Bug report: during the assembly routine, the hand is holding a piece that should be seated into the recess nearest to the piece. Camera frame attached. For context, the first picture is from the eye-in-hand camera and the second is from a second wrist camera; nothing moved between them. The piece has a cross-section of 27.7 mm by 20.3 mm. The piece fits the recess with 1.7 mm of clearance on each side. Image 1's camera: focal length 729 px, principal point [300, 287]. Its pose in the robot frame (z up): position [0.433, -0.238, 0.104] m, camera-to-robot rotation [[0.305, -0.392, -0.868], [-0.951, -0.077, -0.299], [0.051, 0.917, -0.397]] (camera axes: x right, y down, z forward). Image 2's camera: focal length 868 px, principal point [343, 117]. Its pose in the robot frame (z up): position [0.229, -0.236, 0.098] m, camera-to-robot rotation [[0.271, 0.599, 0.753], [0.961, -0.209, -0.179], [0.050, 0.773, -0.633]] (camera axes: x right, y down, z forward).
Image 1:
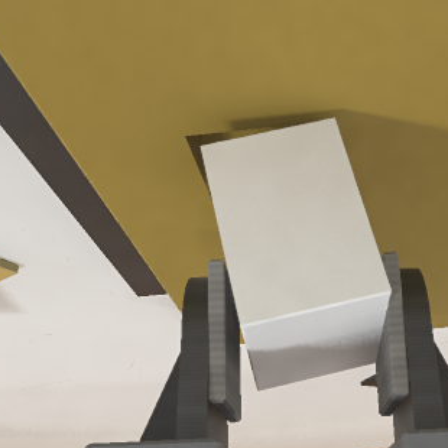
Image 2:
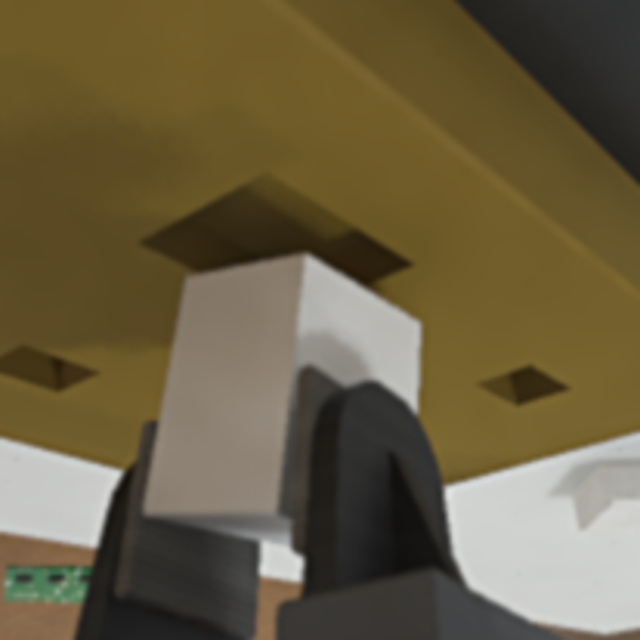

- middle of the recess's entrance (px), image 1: [273, 180]
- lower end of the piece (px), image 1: [273, 183]
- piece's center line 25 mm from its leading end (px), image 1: [309, 318]
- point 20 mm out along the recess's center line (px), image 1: [277, 285]
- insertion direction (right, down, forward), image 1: [-0.05, -0.92, 0.40]
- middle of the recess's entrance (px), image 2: [280, 254]
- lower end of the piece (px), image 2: [307, 299]
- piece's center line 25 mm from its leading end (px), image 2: [286, 491]
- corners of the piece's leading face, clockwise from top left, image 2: [186, 275], [306, 251], [420, 321], [308, 336]
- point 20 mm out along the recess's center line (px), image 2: [281, 395]
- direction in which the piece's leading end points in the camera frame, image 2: [0.08, -0.85, 0.52]
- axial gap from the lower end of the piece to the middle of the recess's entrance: 4.3 mm
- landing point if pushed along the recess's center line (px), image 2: [306, 272]
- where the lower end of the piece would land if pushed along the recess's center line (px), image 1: [272, 160]
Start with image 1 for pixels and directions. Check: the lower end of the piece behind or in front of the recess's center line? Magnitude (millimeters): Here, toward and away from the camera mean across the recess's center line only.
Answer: in front, 6.3 mm
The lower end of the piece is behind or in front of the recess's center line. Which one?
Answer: in front
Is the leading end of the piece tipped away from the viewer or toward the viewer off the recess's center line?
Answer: away
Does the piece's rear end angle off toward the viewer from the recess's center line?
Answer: yes
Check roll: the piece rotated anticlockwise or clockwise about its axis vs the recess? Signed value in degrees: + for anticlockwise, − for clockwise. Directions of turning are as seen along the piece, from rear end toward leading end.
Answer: -4.6
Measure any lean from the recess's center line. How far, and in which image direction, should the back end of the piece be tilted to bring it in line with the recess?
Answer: 10.7° to the left
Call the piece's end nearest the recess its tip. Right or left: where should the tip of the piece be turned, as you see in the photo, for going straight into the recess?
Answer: right
